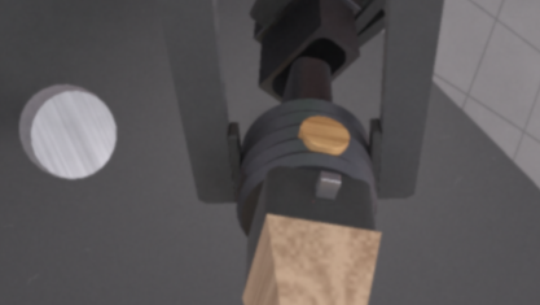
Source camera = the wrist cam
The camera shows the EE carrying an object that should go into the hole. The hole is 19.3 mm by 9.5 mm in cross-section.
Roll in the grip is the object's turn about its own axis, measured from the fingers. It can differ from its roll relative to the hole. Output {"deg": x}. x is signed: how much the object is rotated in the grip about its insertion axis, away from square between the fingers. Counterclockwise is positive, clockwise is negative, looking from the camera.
{"deg": -15}
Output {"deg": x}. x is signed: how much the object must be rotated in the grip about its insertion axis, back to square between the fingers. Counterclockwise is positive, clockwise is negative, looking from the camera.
{"deg": 15}
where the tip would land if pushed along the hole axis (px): (302, 64)
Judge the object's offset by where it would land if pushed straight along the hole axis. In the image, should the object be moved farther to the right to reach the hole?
Yes
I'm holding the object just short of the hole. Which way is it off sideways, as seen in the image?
Left.
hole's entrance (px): (308, 71)
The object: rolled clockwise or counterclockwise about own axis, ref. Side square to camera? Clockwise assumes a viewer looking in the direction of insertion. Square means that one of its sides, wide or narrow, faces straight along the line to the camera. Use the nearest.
clockwise
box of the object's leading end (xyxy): [279, 57, 328, 123]
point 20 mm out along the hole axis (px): (310, 125)
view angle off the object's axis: 35°
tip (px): (303, 91)
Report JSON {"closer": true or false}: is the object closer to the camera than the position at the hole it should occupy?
{"closer": true}
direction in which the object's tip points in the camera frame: [-0.03, -0.66, 0.75]
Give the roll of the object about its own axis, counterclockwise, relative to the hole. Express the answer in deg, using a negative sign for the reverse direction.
28
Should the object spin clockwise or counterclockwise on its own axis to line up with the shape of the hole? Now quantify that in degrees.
28° clockwise
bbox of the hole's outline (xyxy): [271, 37, 346, 103]
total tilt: 0°
